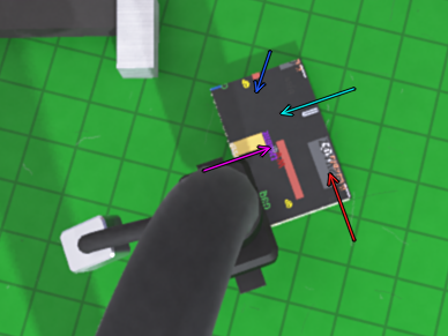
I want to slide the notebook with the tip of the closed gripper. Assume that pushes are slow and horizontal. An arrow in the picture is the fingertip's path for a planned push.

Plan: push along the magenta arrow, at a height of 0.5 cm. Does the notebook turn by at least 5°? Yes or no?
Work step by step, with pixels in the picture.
The push goes from (203, 170) to (269, 148).
In the picture, it goes mostly right.
The center of mass is at (280, 143).
The push's line passes through the center of mass.
Pushing right, through the center of mass, slides it with almost no turn.
Answer: No
